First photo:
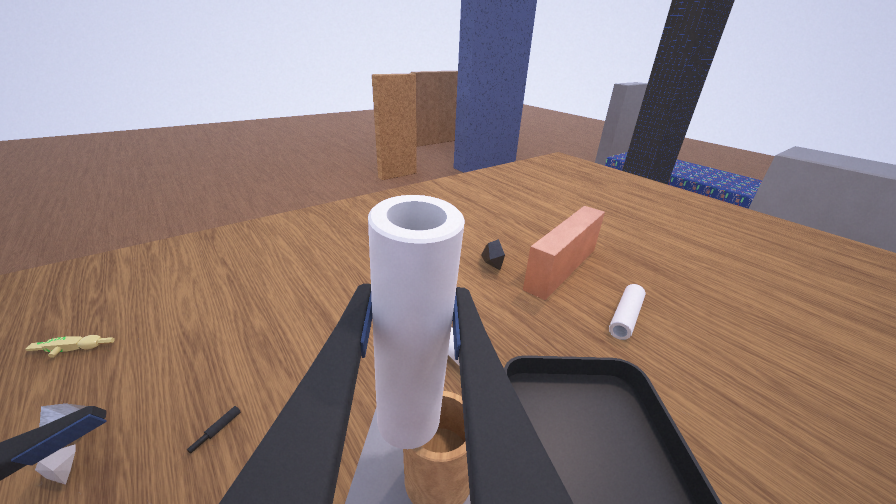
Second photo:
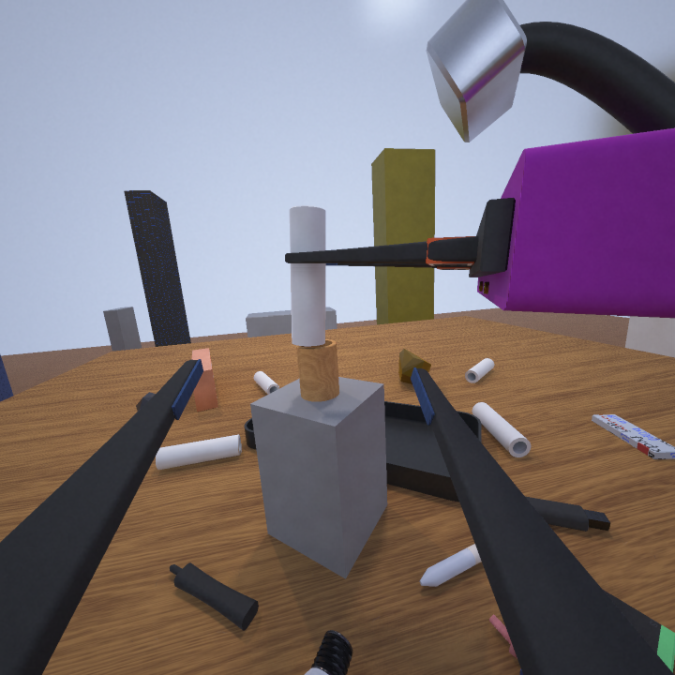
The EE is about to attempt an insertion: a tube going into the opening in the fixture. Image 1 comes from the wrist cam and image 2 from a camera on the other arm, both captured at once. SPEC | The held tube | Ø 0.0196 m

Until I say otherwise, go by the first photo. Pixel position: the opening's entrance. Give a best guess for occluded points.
(440, 422)

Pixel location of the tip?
(408, 417)

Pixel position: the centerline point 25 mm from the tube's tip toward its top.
(410, 367)

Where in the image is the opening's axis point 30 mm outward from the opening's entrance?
(443, 356)

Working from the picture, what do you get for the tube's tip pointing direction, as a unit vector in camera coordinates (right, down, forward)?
[-0.08, 0.82, 0.56]

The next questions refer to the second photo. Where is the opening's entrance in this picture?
(316, 343)

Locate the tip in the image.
(308, 342)

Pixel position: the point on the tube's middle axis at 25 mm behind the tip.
(308, 299)

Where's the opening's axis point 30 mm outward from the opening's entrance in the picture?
(312, 295)

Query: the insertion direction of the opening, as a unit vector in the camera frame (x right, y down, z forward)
[0.06, 0.97, 0.21]

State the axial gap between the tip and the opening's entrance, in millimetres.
3.3

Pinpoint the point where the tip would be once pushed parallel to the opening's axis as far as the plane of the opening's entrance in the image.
(309, 347)

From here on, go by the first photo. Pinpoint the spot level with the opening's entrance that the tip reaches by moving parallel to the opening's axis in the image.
(408, 424)

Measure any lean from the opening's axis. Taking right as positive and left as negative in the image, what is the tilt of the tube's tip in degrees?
-3°

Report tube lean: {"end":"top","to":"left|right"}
{"end":"top","to":"right"}

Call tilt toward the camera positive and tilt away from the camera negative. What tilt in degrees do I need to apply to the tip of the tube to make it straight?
+3°

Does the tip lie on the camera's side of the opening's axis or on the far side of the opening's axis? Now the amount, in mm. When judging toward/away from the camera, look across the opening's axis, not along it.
0.4 mm to the camera's side

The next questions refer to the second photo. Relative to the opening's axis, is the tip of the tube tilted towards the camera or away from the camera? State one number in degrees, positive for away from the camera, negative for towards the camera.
-1

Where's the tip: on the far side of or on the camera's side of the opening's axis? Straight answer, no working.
Camera's side

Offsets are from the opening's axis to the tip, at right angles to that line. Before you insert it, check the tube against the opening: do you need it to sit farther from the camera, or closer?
Farther
